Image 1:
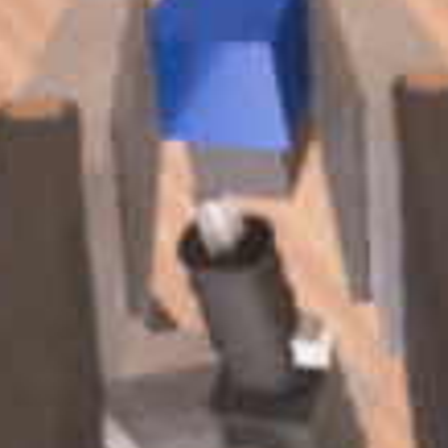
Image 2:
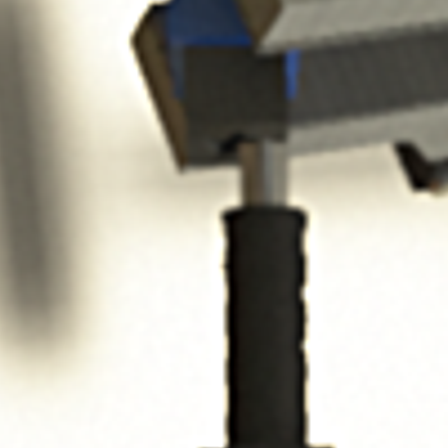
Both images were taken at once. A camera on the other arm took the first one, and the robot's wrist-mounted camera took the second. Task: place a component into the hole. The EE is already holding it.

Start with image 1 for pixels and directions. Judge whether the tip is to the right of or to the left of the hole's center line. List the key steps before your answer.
Tip at x=207, y=192, hole at x=257, y=163
Gap along the axis ≈ 2.7 mm
Pushed straight in, it lands at x=203, y=175
Its miss has a component of 55.2 px left
Scale that way ≈ 8.4 px/mm
Offset = 55.2 / 8.4 = 6.6 mm
=> left
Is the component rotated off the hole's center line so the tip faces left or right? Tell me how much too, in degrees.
5° left
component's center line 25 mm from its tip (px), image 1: x=256, y=329
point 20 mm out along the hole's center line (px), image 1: x=281, y=279
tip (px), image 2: x=264, y=146
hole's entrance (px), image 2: x=237, y=146
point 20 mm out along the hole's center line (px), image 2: x=243, y=316
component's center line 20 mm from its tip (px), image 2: x=265, y=327
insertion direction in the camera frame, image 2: [-0.04, -0.98, 0.17]
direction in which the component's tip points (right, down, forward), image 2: [-0.01, -0.99, 0.10]
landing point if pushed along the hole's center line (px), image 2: x=263, y=123
